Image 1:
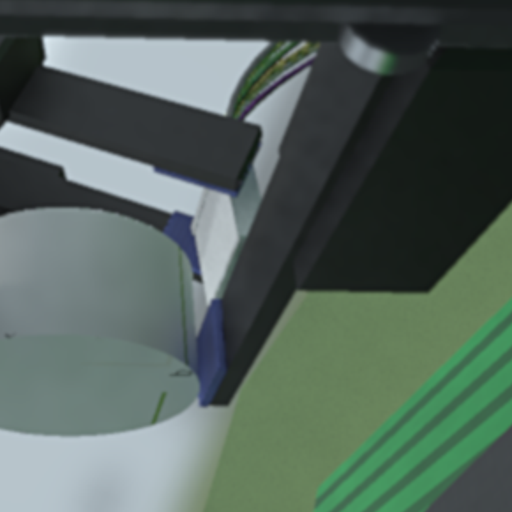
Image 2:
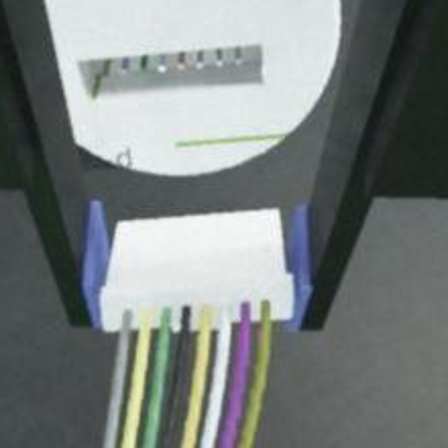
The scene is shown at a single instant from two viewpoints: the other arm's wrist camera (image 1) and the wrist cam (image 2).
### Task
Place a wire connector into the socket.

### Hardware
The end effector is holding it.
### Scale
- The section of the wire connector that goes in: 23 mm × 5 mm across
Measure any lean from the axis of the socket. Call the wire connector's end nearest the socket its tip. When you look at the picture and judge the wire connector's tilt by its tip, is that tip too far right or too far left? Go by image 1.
The tip is too far right.
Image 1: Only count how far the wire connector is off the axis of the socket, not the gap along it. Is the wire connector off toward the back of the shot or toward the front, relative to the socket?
Toward the back
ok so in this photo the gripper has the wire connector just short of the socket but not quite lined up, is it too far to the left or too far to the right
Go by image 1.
too far to the right
